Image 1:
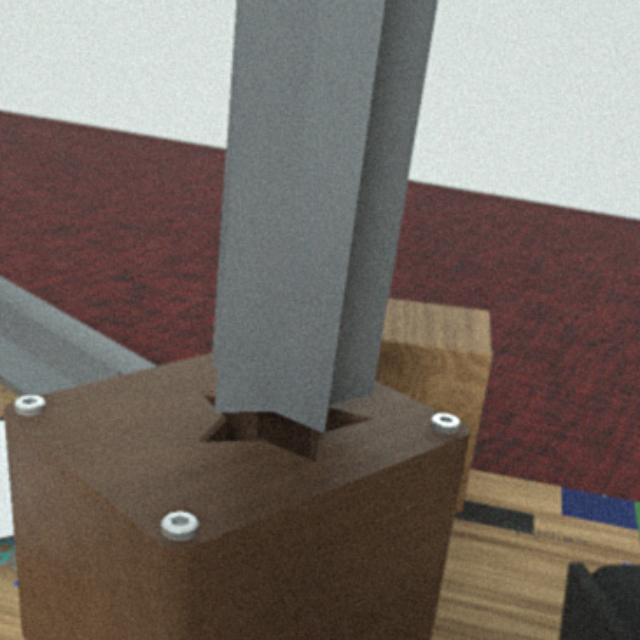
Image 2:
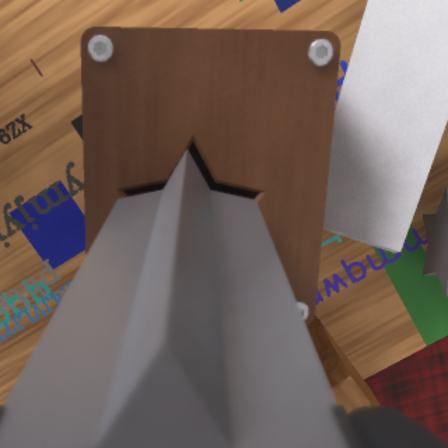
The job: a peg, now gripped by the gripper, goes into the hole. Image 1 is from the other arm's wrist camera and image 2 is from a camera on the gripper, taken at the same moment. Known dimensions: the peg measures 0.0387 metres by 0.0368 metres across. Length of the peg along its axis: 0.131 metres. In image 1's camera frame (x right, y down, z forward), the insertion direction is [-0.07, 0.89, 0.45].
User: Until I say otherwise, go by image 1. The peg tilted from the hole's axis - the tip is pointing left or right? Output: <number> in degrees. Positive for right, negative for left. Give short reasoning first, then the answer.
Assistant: Tip at [285, 390]
50 mm back along its center line: [310, 169]
If it were straight, that would be at [302, 166]
The difference has a component of 7.5 px right
At about 4.96 px/mm, that's 7.5 / 4.96 = 1.5 mm
Its back end leans asin(1.5 / 50) = 2° that way, so its tip points left
=> -2
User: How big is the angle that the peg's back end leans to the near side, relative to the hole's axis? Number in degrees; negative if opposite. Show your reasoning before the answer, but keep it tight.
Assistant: If it were straight, the peg would be seen about 65° from end-on
It's seen about 64° from end-on
Its back end leans 65 - 64 = 1° to the near side, so its tip points to the far side
=> 1
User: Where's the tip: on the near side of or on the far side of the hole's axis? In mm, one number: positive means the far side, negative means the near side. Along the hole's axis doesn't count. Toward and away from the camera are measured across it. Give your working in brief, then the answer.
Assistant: Image 1: tip at [285, 390], hole at [277, 416]
Image 2: tip at [186, 221], hole at [191, 214]
Let g be the gap along the axis, d the offset away from image 1's camera, and s the offset to the right in image 1
s ≈ 1.3 mm
In image 1 it looks 6.1 mm out along the axis: 0.9 g + 0.44 d = 6.1
In image 2 it looks 1.8 mm out along the axis: 0.22 g + 0.77 d + 0.59 s = 1.8
Solving: g = 7.1 mm, d = -0.7 mm
=> -0.7
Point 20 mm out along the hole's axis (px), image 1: [283, 336]
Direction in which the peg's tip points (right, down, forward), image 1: [-0.09, 0.88, 0.47]
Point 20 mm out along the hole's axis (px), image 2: [193, 231]
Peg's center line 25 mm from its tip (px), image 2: [184, 245]
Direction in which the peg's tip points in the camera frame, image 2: [0.04, -0.34, 0.94]
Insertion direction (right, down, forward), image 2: [0.00, -0.33, 0.94]
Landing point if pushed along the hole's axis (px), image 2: [185, 215]
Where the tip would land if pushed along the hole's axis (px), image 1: [283, 418]
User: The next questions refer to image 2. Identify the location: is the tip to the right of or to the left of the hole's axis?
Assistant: Left
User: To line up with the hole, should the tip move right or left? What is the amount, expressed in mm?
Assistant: 1.5 mm right
